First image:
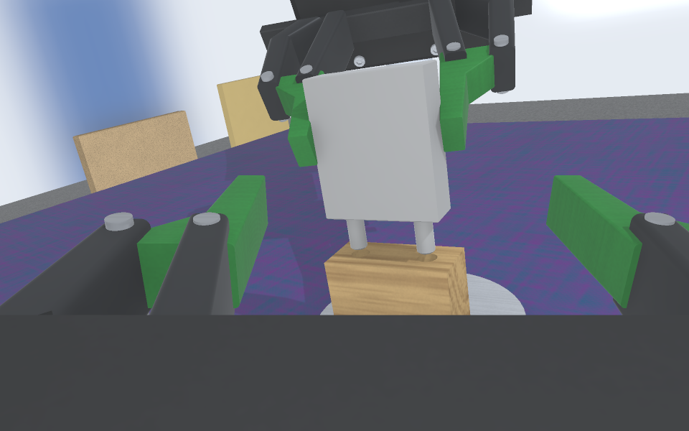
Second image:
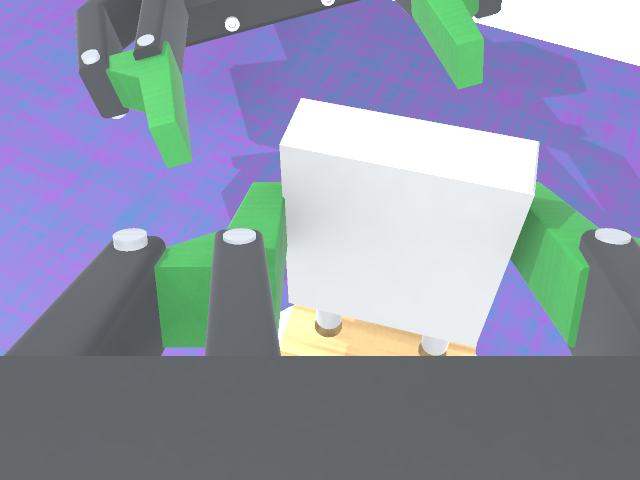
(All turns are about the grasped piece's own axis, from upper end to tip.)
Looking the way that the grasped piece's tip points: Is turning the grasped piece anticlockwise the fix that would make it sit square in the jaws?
yes
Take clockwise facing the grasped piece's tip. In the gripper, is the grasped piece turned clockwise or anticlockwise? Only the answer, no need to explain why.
anticlockwise
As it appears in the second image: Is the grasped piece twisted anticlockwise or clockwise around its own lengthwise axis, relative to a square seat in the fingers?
clockwise
